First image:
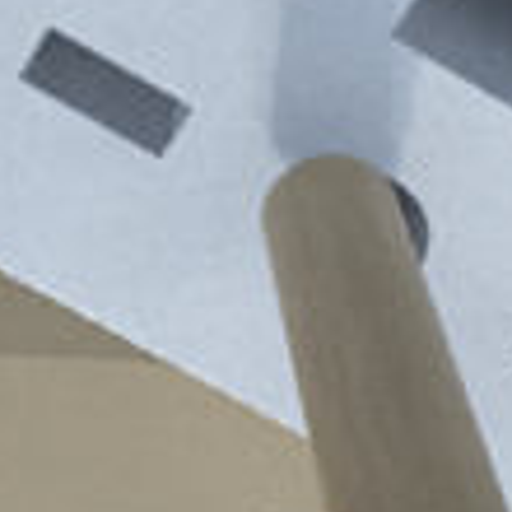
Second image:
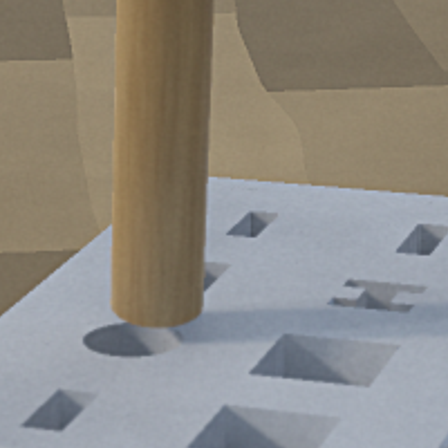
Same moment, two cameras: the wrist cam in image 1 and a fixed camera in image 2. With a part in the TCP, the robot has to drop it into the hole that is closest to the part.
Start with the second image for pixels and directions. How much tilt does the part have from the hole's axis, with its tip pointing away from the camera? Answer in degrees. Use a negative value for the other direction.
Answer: 10.2
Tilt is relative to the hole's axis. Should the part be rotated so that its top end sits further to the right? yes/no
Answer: no
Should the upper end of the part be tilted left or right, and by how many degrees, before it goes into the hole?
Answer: Left, 2.2 degrees
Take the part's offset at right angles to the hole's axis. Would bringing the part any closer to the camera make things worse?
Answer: No
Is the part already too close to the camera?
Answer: No
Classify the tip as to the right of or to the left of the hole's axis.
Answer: Right
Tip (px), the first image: [329, 217]
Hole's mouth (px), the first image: [356, 236]
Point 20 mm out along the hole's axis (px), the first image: [344, 362]
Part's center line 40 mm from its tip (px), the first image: [412, 499]
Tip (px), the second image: [156, 304]
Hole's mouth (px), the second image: [133, 339]
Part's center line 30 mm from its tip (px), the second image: [163, 70]
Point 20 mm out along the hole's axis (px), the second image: [130, 173]
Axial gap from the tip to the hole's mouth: 3 mm
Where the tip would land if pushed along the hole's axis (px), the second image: [157, 331]
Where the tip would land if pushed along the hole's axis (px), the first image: [332, 199]
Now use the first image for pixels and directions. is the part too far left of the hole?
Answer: yes
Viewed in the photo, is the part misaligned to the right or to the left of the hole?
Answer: Left
